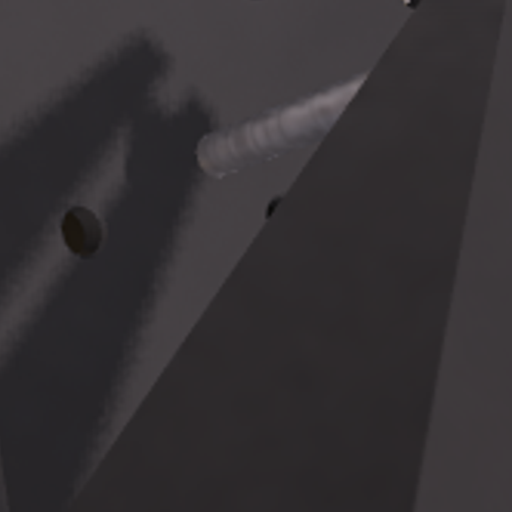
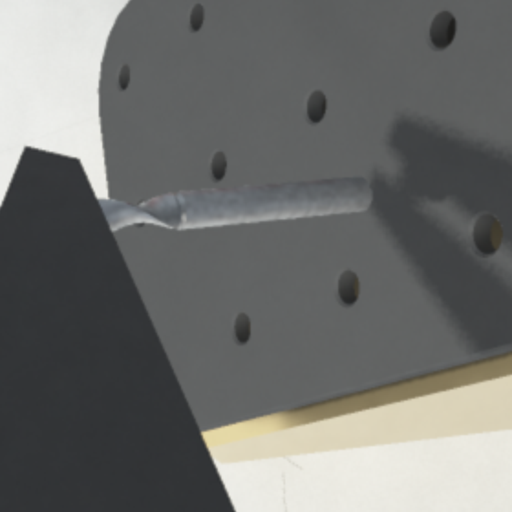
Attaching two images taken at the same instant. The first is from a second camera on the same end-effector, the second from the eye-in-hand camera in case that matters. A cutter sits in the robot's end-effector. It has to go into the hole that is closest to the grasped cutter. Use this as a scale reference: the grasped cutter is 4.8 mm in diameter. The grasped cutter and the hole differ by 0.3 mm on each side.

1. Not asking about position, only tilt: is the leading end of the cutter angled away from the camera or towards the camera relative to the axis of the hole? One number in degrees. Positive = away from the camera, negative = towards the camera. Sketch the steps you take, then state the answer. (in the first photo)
Leading end at [212, 156]
20 mm back along its center line: [328, 111]
If it were straight, that would be at [345, 121]
The difference has a component of 12.9 px towards the camera
At about 7.04 px/mm, that's 12.9 / 7.04 = 1.8 mm
Its rear end leans asin(1.8 / 20) = 5° that way, so its leading end points away from the camera
Answer: 5

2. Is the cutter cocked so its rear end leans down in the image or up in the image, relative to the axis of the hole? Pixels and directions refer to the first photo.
up

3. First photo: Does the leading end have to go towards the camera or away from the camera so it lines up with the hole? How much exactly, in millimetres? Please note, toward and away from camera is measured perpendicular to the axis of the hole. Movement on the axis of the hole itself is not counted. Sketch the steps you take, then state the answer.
The first photo: leading end at [212, 156], hole at [84, 230]
The second photo: leading end at [363, 193], hole at [484, 234]
Let g be the gap along the axis, d the offset away from the first photo's camera, and s the offset downward in the first photo
s ≈ -4.5 mm
In the first photo it looks 15.1 mm out along the axis: 0.61 g + 0.8 d + 0.02 s = 15.1
In the second photo it looks -5.0 mm across the axis (down is positive): -0.9 d - 0.44 s = -5.0
Solving: g = 14.7 mm, d = 7.8 mm
Answer: 7.8 mm towards
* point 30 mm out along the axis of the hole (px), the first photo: [267, 188]
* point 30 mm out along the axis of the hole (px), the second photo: [305, 228]
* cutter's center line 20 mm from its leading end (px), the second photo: [238, 205]
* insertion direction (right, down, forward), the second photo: [0.89, 0.05, 0.45]
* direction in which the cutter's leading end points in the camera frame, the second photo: [0.90, -0.06, 0.44]
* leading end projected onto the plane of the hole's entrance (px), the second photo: [446, 197]
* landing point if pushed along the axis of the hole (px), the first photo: [127, 178]
